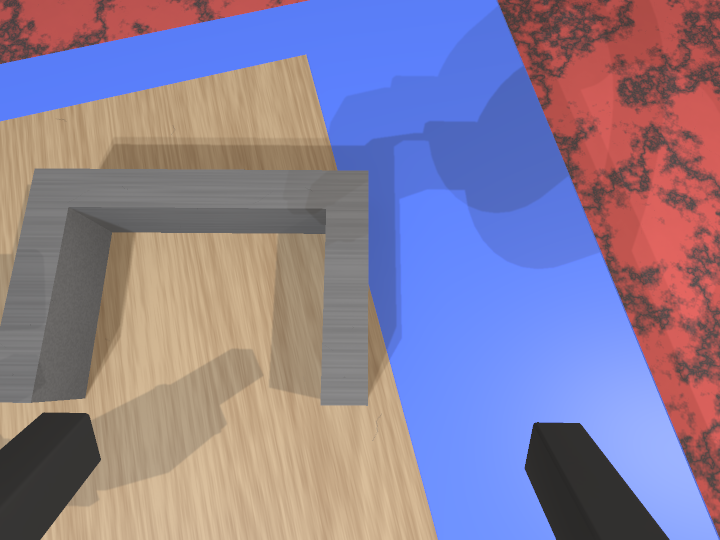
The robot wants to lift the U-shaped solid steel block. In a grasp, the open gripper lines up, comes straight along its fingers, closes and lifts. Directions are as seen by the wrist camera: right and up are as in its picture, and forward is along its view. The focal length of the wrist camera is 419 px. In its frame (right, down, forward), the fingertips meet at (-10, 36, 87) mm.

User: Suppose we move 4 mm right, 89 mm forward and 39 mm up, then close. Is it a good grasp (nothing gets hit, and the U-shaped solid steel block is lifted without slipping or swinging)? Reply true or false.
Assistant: false

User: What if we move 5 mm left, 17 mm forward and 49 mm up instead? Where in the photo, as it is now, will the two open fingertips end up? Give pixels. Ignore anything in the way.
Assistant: (120, 213) and (480, 219)

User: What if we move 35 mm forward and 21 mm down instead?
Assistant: (171, 462) and (480, 469)

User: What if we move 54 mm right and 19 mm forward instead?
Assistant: (357, 407) and (713, 414)

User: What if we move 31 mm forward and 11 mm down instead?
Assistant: (164, 433) and (484, 440)

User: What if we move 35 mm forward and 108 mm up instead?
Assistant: (170, 20) and (480, 25)

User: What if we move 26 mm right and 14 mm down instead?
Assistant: (222, 505) and (656, 514)

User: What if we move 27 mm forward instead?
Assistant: (158, 397) and (488, 404)

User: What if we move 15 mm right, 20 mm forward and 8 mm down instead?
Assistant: (202, 436) and (553, 443)
